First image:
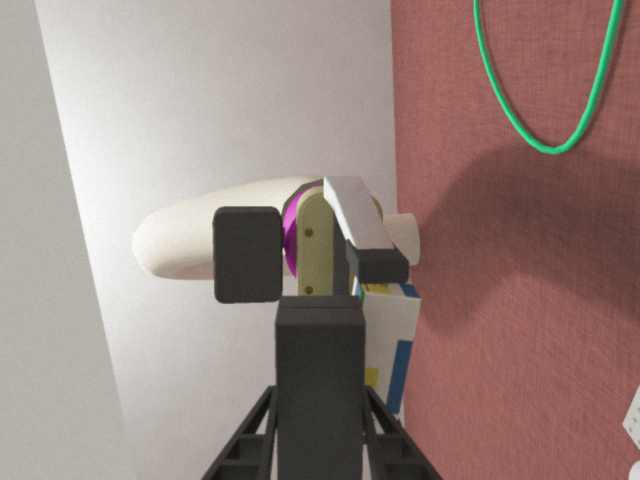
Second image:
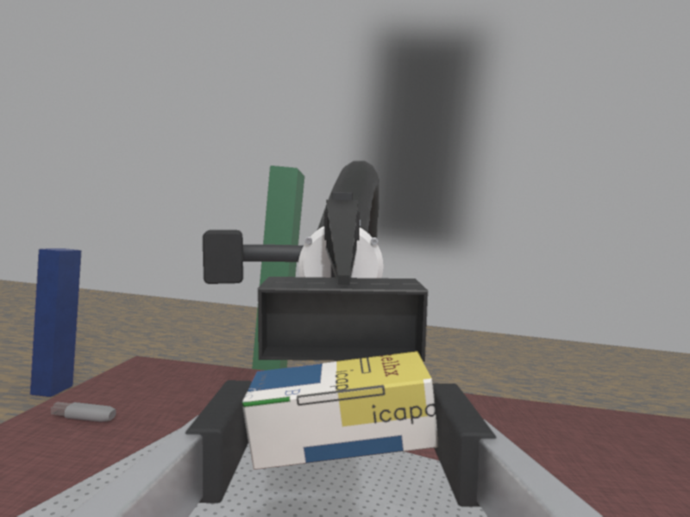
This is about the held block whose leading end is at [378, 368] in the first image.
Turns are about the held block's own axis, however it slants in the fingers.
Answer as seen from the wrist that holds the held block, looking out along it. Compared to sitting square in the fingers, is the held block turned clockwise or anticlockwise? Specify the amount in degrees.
Anticlockwise, 7.9°
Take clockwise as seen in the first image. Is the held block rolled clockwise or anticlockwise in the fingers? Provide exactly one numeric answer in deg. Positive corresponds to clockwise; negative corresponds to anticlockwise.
+7.9
